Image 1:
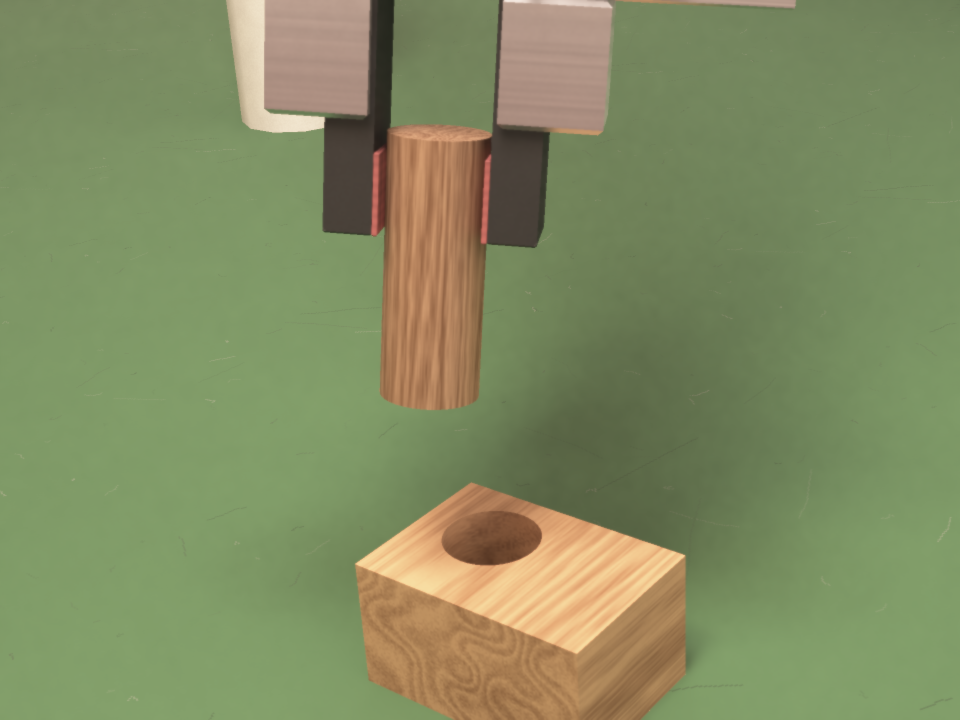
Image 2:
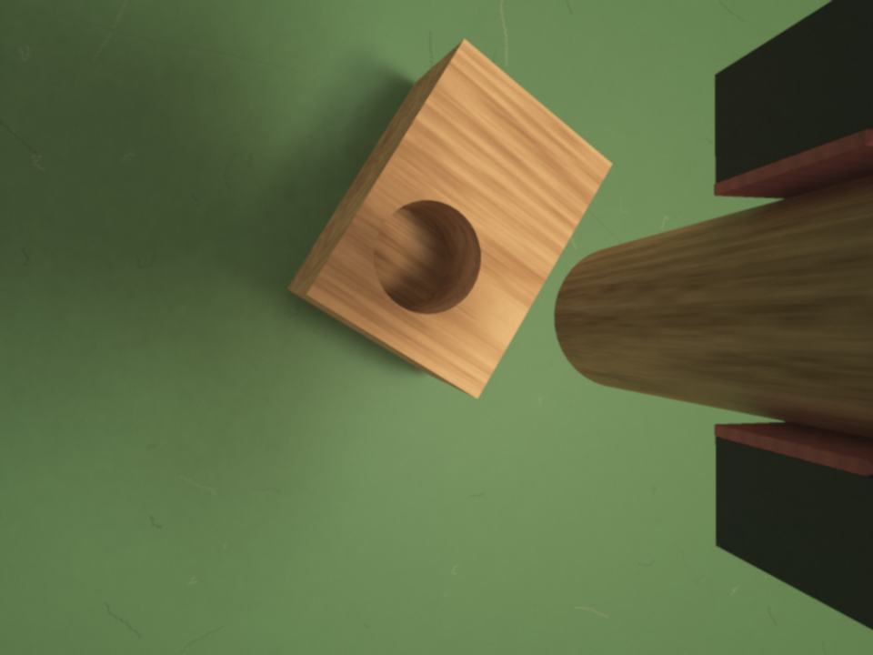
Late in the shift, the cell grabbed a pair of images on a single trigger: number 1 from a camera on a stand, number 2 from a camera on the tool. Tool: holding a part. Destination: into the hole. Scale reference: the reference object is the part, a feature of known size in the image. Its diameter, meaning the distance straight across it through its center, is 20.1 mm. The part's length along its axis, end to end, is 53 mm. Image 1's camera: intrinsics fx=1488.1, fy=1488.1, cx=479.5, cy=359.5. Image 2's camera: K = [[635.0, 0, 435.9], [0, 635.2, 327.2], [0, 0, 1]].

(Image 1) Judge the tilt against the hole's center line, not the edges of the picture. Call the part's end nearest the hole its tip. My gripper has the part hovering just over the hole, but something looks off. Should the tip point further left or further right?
Further right.
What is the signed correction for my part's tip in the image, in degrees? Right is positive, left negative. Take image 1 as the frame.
6.7°
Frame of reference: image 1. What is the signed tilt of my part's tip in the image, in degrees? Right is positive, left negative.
-6.7°
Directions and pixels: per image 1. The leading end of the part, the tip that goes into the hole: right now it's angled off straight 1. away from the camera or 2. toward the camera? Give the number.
2
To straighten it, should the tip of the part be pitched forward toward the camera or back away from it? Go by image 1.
The tip should be pitched back away from the camera.
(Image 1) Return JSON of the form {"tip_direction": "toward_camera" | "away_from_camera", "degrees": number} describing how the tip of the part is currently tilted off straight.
{"tip_direction": "toward_camera", "degrees": 7.8}
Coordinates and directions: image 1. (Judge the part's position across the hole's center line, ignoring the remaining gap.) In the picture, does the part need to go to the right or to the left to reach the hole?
It needs to go to the right.
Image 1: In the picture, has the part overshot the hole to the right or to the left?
It has overshot to the left.
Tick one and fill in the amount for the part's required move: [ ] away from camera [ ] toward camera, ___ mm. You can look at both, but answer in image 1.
Away from camera, 12.5 mm
